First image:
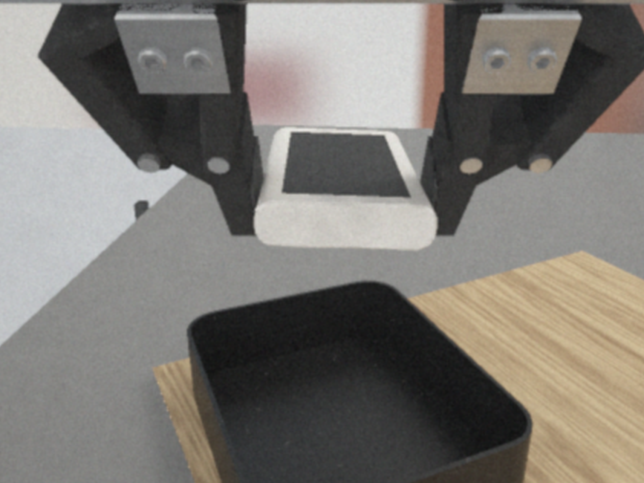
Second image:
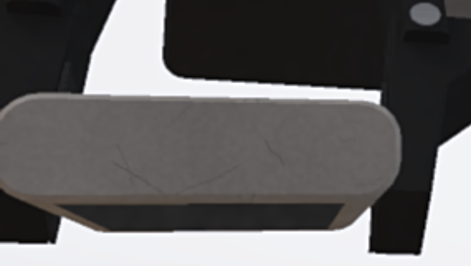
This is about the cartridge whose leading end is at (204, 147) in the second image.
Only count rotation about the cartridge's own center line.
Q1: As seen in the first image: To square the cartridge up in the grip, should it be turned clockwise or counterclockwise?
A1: counterclockwise
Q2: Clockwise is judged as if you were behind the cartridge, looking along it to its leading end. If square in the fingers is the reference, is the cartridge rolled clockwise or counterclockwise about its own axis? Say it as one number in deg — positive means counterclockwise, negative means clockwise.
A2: -2.6
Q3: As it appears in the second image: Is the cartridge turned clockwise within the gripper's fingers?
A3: no
